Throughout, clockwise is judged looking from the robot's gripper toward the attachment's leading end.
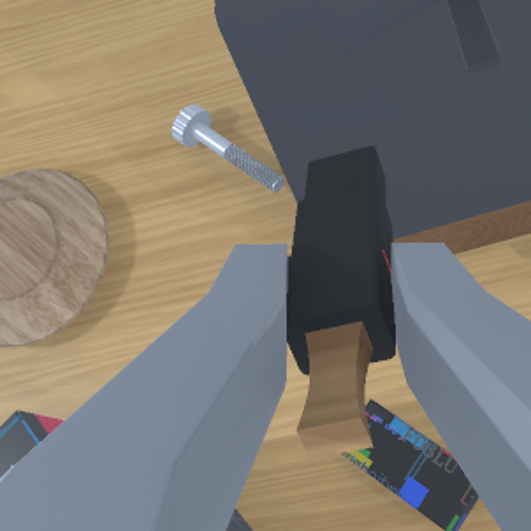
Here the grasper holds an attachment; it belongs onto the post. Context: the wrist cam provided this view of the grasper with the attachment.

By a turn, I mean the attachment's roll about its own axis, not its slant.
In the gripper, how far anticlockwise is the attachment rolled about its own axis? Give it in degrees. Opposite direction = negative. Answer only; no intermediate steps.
18

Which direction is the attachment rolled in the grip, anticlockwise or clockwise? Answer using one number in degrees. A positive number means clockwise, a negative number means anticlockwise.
-18
